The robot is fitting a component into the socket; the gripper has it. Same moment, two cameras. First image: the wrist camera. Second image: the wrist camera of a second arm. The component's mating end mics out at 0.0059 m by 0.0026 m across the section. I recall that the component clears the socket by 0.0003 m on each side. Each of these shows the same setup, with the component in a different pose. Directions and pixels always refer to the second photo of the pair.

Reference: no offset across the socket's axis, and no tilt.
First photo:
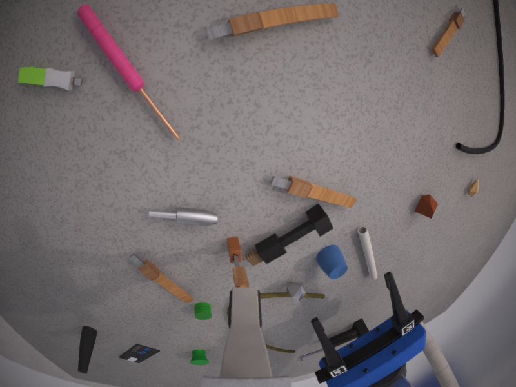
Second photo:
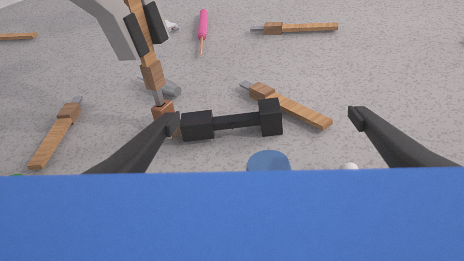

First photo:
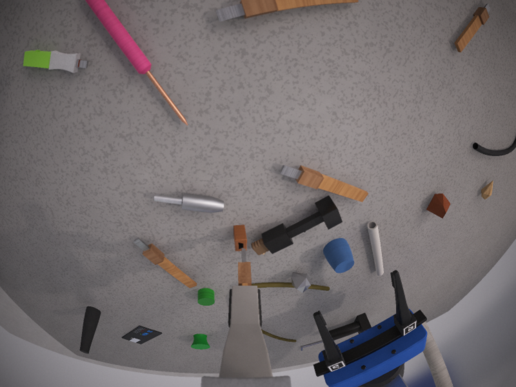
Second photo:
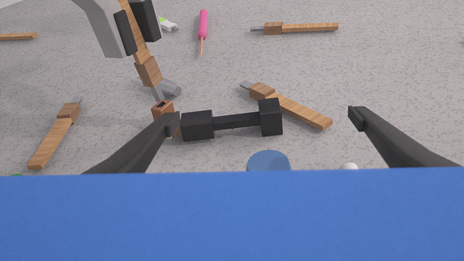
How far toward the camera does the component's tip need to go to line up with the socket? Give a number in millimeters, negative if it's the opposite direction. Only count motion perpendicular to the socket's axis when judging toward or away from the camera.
-1.2

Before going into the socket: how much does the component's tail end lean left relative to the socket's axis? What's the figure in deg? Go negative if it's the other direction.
+7
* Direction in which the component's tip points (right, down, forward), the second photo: [0.24, 0.75, 0.61]

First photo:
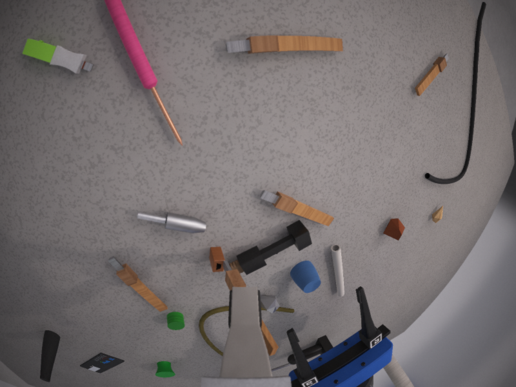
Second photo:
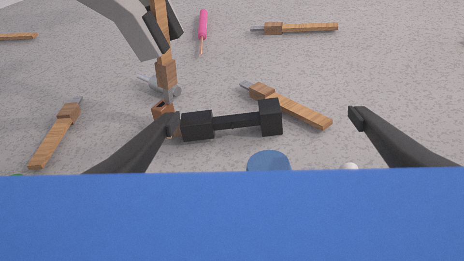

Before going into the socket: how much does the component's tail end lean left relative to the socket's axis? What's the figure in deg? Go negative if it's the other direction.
-7
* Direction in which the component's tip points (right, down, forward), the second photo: [0.01, 0.80, 0.60]

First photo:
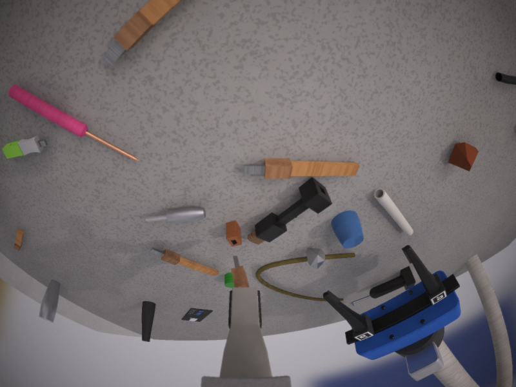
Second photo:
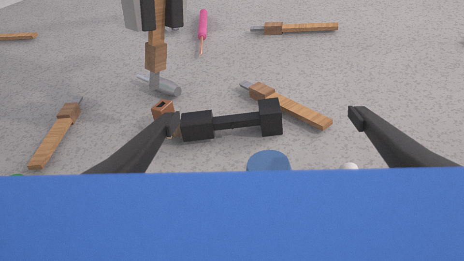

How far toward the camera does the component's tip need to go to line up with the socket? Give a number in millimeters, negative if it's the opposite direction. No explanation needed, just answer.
-1.0

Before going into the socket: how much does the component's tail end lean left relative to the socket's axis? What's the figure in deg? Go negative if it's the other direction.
-15
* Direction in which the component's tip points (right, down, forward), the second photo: [-0.13, 0.84, 0.53]
